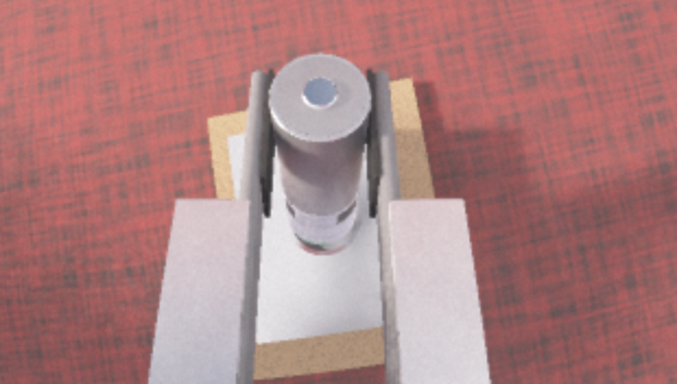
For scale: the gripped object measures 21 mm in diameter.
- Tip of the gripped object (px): (321, 211)
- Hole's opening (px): (322, 216)
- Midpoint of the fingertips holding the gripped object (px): (320, 91)
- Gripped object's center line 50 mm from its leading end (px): (320, 138)
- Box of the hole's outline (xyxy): [289, 182, 357, 251]
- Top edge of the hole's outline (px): (322, 182)
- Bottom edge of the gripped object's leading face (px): (321, 244)
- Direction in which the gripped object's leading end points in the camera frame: [0.00, 0.50, 0.86]
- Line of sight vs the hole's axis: 9.9°
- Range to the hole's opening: 22.1 cm
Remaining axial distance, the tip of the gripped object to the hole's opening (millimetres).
Unclear from nearly end-on: probably 16 to 39 mm. A side view would help.
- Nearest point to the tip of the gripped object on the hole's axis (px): (311, 212)
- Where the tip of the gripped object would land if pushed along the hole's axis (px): (331, 215)
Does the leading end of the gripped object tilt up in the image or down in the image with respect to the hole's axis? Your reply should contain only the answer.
Down
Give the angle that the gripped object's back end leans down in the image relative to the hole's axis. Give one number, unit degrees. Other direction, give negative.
-16.1
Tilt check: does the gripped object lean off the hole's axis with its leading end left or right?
Left
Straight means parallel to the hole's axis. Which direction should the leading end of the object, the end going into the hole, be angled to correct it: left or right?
right
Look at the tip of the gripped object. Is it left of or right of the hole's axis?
Right
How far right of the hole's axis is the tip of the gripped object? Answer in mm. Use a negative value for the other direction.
3
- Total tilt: 18.5°
